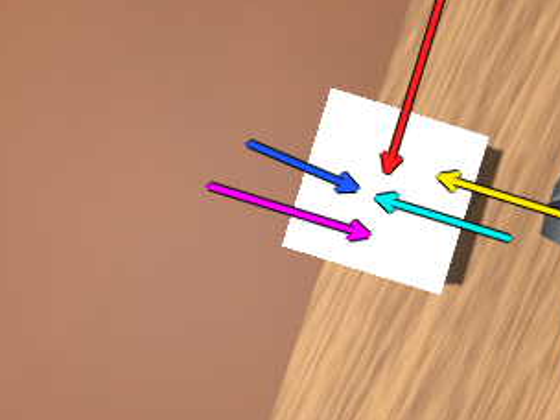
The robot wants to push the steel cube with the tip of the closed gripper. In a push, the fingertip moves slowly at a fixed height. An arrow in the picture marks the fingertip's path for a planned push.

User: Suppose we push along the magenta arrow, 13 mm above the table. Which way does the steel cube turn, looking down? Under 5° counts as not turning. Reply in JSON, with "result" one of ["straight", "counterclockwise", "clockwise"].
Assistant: {"result": "counterclockwise"}
